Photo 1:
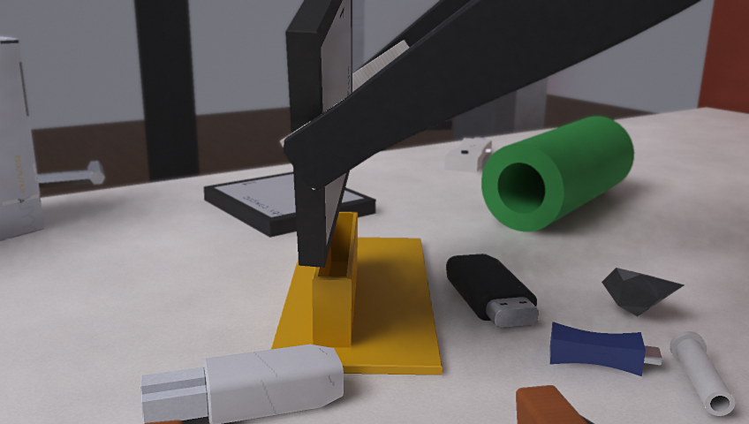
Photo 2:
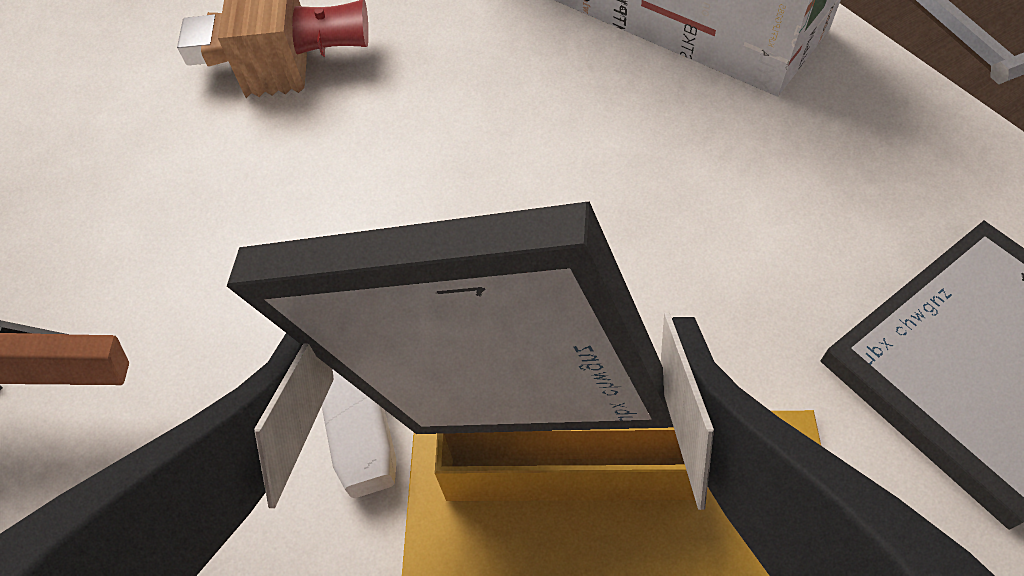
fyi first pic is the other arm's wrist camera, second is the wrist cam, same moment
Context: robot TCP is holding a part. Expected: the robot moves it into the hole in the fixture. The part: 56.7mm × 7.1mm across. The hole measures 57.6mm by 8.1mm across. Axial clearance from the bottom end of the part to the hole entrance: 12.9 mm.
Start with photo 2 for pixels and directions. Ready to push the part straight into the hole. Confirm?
Not yet. Tilt the part's top 17 deg to the right, pivoting on its lower end. Roll it 6 deg anticlockwise, as seen from its top. Move the part 6.7 mm to the right and 2.4 mm toward the viewer. Then slide it straight in.
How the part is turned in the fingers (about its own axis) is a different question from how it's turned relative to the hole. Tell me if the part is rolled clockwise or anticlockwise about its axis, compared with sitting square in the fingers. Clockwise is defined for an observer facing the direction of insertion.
clockwise
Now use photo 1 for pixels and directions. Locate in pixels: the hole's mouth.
[337, 240]
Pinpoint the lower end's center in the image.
[328, 208]
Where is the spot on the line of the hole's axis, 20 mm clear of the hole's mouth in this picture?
[337, 180]
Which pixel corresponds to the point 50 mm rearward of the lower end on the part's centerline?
[324, 52]
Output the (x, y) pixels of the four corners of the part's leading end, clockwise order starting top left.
[331, 160], [352, 162], [324, 268], [298, 266]
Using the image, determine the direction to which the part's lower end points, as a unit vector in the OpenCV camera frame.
[-0.02, 0.82, 0.57]
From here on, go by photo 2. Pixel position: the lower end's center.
[539, 415]
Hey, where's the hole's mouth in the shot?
[570, 447]
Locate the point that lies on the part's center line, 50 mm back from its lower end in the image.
[441, 301]
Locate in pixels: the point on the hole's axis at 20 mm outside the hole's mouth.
[572, 412]
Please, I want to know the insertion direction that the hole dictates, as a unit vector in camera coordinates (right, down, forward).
[0.05, 0.53, 0.85]
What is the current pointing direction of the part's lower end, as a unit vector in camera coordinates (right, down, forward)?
[0.34, 0.50, 0.80]
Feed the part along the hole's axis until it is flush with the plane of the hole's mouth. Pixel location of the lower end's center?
[540, 437]
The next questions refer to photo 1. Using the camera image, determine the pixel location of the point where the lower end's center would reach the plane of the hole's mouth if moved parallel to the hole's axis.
[328, 248]
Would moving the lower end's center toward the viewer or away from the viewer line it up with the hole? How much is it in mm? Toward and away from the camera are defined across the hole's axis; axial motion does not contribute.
away, 6.5 mm
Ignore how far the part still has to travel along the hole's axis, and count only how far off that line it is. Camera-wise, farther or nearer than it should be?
Nearer
